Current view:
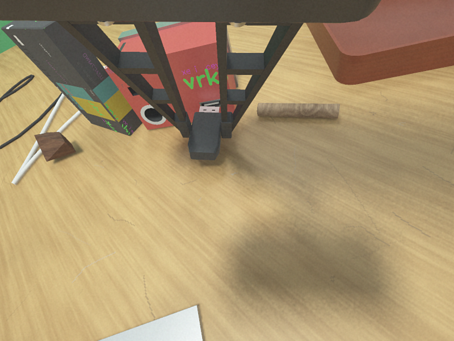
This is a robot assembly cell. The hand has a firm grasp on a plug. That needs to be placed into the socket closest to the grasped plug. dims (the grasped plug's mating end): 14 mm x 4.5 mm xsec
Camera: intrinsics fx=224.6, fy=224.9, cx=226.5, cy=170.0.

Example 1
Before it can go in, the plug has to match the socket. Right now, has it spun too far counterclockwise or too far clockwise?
clockwise
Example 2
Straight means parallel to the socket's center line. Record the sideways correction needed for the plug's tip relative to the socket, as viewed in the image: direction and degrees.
Left, 2°
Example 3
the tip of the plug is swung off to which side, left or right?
right
